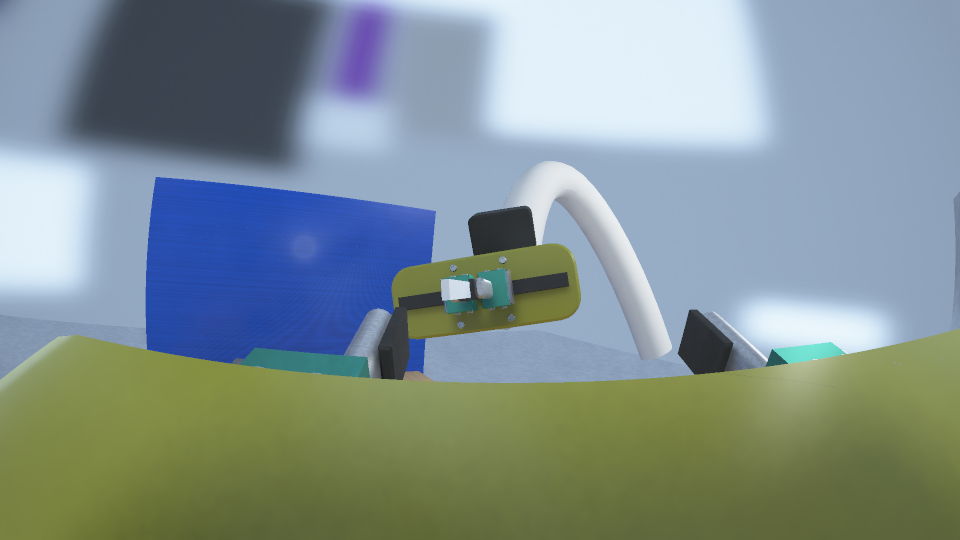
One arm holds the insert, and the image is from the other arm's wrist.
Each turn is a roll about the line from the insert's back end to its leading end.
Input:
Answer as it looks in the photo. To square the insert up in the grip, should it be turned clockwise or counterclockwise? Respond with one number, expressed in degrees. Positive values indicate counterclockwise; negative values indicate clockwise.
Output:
5
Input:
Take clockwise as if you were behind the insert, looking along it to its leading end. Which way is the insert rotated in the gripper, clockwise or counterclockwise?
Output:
counterclockwise
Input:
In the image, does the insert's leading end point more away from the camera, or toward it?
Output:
toward
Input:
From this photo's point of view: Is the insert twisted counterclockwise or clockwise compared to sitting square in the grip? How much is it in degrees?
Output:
clockwise, 5°
